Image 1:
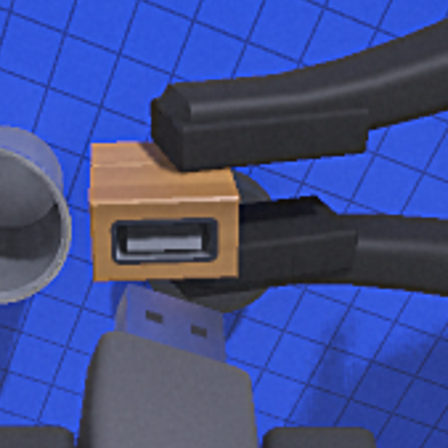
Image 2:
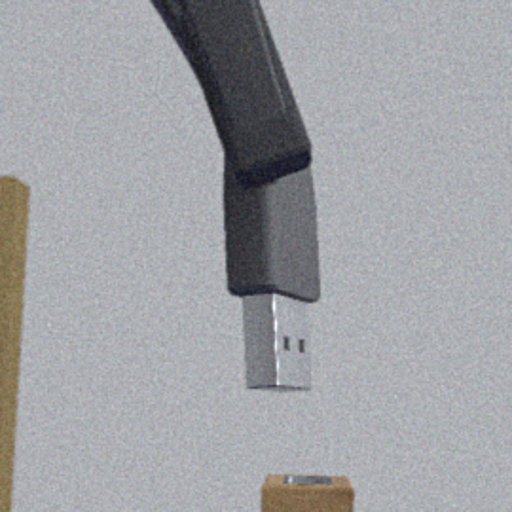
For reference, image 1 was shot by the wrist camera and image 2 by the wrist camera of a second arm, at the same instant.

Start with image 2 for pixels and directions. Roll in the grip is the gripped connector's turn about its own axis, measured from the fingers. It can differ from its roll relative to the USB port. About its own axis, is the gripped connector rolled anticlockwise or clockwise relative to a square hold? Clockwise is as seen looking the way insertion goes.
Clockwise
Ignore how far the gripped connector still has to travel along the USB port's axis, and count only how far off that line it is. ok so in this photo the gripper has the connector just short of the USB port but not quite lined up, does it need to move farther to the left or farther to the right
farther to the right
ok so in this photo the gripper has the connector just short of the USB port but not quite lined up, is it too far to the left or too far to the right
too far to the left
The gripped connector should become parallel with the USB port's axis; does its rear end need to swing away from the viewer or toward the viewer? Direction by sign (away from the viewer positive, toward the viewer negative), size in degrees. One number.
-3.7
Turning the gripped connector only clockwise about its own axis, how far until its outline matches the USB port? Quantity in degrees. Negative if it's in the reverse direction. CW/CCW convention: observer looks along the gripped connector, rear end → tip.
-21.2
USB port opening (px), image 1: (164, 241)
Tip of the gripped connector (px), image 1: (169, 311)
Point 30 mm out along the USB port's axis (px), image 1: (181, 367)
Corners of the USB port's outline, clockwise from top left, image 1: (115, 225), (213, 221), (213, 257), (117, 260)
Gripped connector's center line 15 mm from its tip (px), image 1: (168, 390)
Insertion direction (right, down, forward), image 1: [-0.04, -0.48, 0.88]
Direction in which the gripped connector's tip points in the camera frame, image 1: [0.02, -0.55, 0.84]
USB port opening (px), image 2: (307, 480)
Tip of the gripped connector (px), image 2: (280, 389)
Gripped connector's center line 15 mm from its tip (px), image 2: (274, 275)
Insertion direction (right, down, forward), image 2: [-0.03, 1.00, -0.01]
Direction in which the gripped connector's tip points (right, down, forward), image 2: [0.05, 1.00, -0.07]
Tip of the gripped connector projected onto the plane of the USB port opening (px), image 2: (277, 479)
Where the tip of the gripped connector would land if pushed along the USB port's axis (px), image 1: (164, 268)
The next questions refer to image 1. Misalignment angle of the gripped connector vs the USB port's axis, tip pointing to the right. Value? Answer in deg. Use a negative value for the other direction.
4.1
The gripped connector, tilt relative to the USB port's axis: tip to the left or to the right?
Right
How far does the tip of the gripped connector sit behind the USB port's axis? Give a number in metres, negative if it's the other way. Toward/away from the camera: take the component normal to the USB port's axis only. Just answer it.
0.004
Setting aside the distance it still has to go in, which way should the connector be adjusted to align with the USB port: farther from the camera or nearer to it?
Nearer
